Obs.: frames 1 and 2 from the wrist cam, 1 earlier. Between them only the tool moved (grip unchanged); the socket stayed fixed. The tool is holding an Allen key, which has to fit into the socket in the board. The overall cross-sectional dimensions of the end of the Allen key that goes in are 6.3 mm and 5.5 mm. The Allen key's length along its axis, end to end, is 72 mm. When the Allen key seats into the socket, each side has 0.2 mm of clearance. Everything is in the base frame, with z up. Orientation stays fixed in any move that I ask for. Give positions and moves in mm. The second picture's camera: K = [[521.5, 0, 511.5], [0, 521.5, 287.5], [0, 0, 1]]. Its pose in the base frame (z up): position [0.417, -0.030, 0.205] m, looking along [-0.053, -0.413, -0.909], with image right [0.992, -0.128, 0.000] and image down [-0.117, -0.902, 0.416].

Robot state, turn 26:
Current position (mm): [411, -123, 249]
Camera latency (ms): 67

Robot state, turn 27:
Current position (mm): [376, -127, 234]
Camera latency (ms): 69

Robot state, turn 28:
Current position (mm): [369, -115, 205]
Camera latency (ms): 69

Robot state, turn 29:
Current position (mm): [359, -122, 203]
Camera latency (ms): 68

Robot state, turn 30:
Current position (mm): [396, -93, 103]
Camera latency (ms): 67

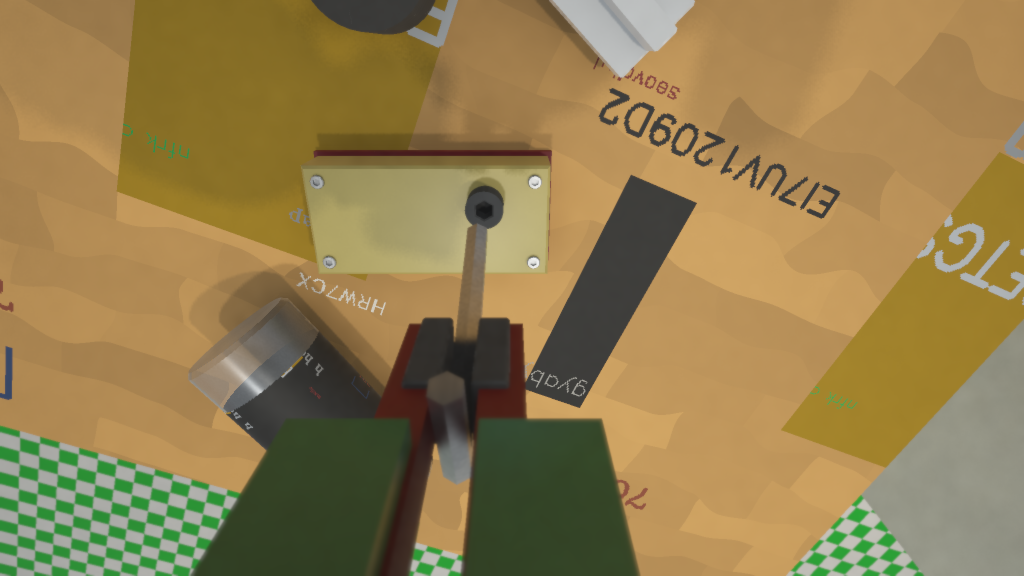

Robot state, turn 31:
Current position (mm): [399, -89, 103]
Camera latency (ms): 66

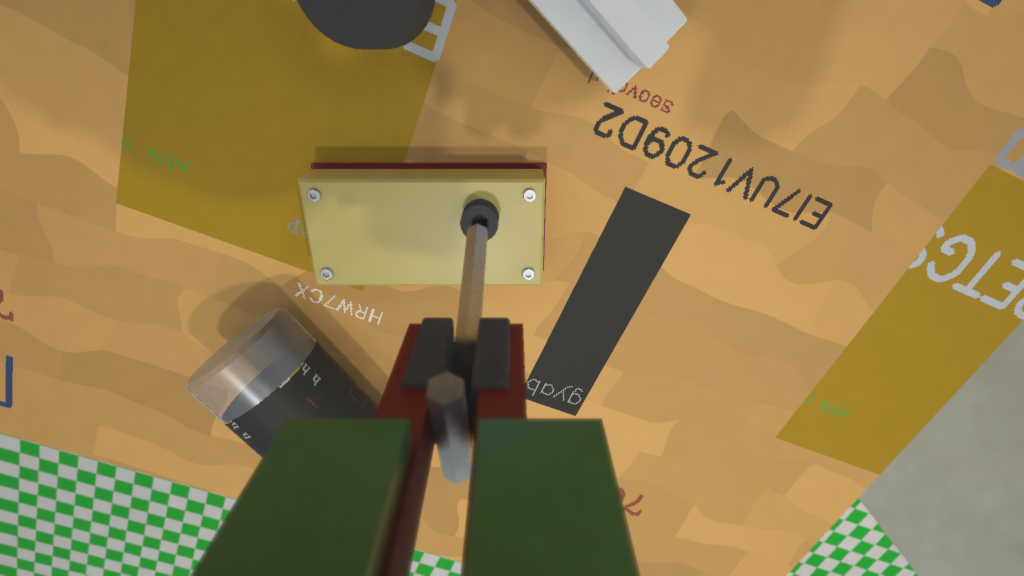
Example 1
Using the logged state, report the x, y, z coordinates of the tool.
[399, -89, 103]

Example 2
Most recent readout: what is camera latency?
66 ms
